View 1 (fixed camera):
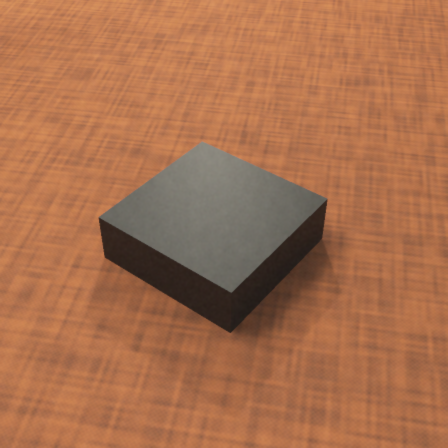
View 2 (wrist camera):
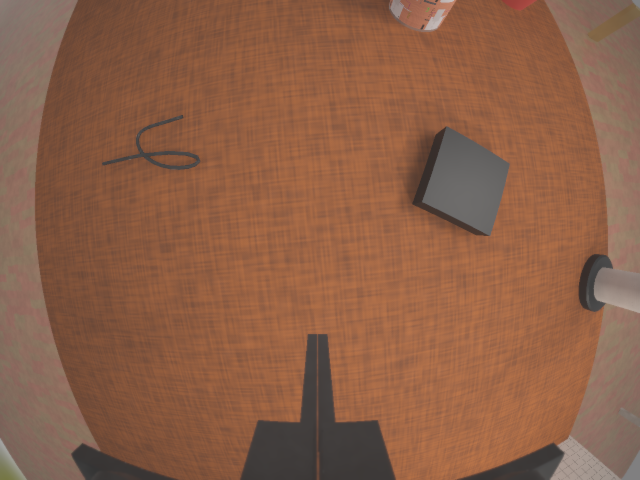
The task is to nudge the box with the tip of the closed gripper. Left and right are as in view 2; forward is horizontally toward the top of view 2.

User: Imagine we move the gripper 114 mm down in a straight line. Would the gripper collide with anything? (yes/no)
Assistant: no
